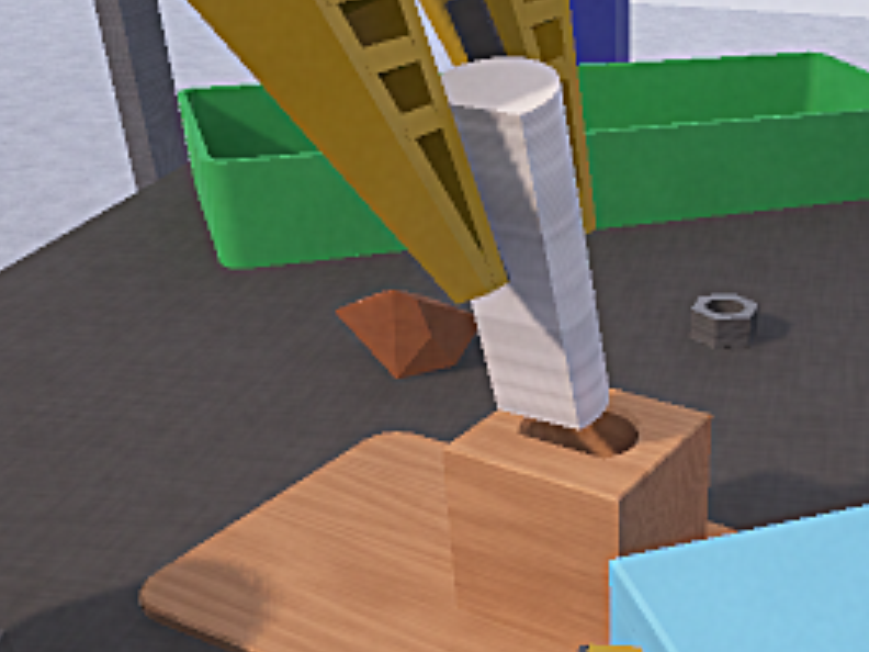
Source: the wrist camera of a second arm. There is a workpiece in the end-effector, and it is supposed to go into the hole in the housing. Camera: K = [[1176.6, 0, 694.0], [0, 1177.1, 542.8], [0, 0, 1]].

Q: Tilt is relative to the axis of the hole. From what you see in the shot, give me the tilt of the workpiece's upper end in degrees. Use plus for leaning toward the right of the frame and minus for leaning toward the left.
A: -7.4°

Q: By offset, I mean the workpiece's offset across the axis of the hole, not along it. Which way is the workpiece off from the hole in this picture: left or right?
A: left

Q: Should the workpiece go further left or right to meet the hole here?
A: right

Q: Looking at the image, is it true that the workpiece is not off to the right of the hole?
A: Yes

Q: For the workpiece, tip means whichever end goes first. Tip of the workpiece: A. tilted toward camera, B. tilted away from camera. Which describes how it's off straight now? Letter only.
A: B

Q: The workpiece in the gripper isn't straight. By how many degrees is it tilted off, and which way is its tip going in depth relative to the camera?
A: 12.2°, tip away from the camera

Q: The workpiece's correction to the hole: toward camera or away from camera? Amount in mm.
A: Away from camera, 2 mm.

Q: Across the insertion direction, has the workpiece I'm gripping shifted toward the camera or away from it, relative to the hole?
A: It has shifted toward the camera.
